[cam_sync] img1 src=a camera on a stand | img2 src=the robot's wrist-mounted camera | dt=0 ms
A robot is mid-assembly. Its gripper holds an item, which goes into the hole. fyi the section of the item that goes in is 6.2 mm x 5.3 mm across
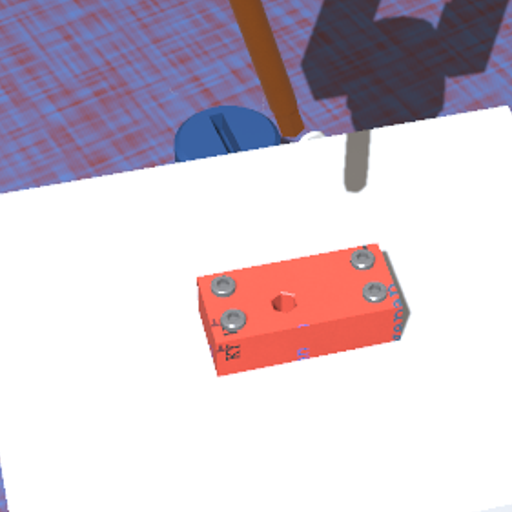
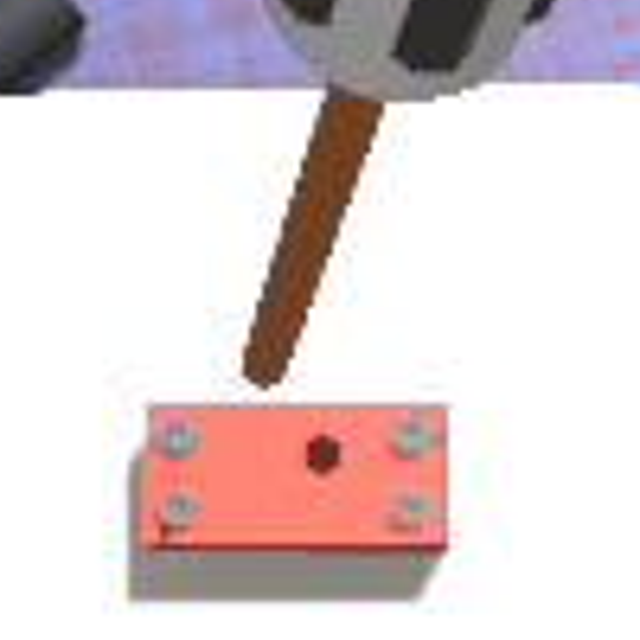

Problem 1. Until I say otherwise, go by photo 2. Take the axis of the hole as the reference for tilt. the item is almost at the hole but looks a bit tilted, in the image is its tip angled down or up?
its tip is angled down.
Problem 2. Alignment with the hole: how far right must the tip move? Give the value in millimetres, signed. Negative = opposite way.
2
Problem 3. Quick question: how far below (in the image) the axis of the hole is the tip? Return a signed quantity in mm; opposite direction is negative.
-2
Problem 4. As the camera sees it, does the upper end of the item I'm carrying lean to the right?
Yes
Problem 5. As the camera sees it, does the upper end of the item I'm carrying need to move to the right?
No
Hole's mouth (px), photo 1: [284, 302]
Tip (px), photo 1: [292, 127]
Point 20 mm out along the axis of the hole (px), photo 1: [283, 245]
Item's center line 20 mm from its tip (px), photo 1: [274, 79]
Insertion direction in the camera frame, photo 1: [-0.04, 0.74, 0.67]
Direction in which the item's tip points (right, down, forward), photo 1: [0.14, 0.52, 0.84]
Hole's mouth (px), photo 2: [321, 455]
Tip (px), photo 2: [262, 369]
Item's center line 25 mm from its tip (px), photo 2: [291, 283]
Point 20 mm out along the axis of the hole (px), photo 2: [308, 436]
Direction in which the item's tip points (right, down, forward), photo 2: [-0.24, 0.38, 0.89]
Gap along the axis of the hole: 60 mm
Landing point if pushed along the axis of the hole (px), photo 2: [311, 439]
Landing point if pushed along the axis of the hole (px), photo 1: [293, 308]
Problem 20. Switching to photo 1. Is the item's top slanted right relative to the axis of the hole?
No
